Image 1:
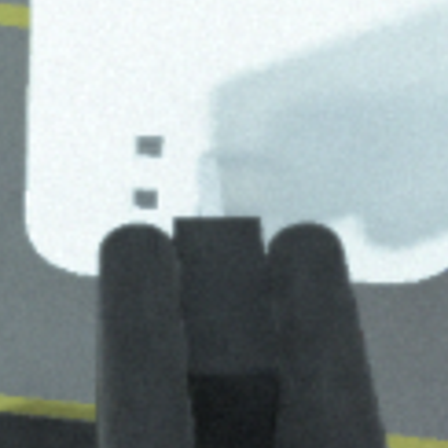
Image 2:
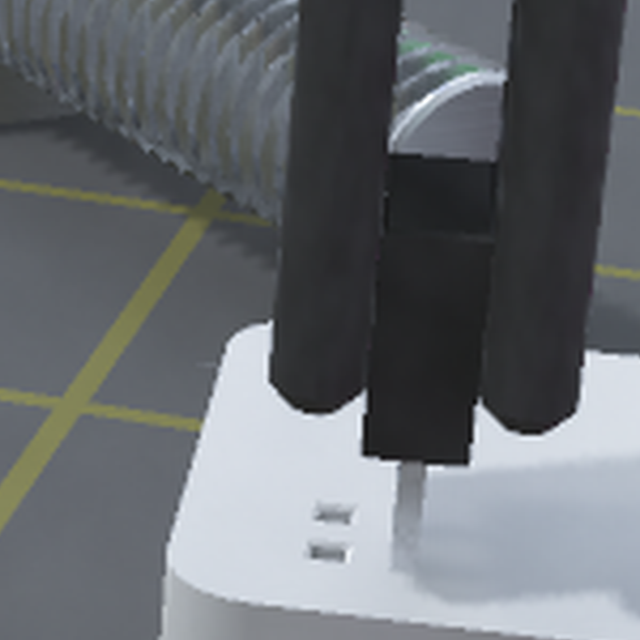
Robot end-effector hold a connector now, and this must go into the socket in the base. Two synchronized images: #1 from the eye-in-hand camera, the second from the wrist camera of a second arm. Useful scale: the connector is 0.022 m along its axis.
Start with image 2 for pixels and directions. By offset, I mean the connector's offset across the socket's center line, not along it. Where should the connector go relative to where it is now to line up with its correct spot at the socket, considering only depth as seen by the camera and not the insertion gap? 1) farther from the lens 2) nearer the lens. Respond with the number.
1
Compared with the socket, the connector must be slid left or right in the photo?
Left
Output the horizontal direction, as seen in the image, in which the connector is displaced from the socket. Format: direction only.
right
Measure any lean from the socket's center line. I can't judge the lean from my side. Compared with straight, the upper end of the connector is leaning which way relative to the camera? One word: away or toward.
toward
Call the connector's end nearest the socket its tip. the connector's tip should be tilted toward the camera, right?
yes
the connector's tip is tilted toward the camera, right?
no
